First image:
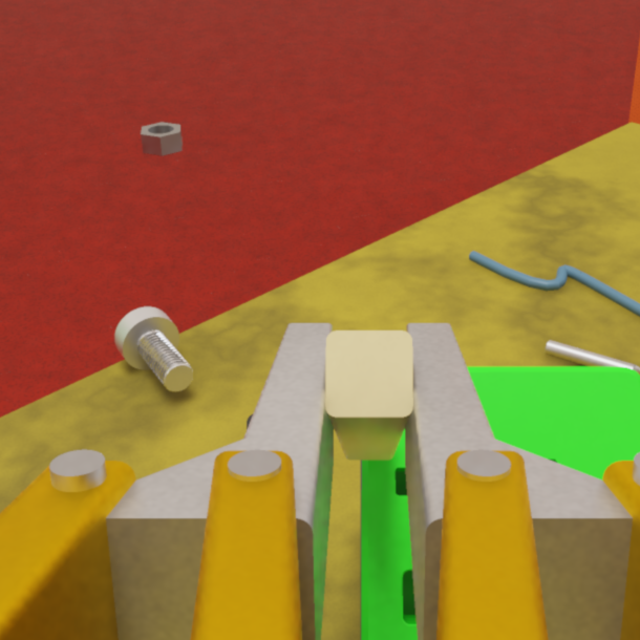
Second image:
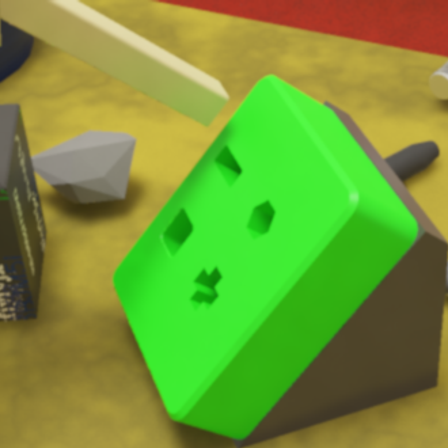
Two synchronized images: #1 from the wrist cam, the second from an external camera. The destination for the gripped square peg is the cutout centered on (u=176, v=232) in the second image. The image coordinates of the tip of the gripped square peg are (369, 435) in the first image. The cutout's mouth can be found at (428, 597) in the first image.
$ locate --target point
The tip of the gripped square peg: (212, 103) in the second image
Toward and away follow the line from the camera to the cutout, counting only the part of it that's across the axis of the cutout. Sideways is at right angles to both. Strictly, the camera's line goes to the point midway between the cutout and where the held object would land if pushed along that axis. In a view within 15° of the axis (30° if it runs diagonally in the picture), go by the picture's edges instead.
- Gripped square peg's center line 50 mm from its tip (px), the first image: (369, 406)
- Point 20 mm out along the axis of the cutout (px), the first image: (434, 606)
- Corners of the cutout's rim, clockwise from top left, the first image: (402, 570), (453, 570), (454, 624), (402, 624)
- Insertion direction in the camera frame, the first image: [0.00, 0.23, 0.97]
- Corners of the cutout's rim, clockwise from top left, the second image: (182, 206), (194, 229), (171, 258), (159, 235)
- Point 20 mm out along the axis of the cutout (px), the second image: (111, 203)
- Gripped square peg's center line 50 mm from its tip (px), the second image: (37, 7)
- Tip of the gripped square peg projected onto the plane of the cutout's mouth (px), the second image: (233, 115)
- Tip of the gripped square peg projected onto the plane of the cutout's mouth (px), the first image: (369, 438)
